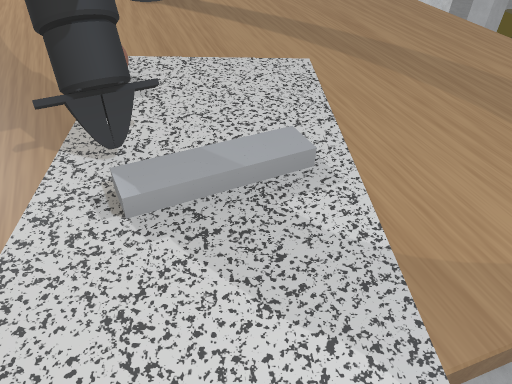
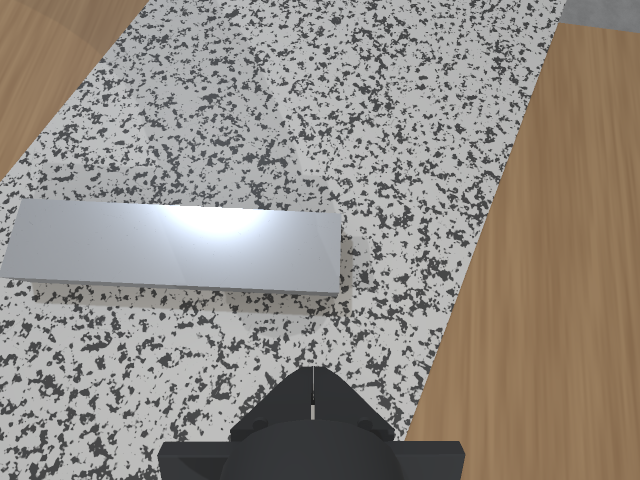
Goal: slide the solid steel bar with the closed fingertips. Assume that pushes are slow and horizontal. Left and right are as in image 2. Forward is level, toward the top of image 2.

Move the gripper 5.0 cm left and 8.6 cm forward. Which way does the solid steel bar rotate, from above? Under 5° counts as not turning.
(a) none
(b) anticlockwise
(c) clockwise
b
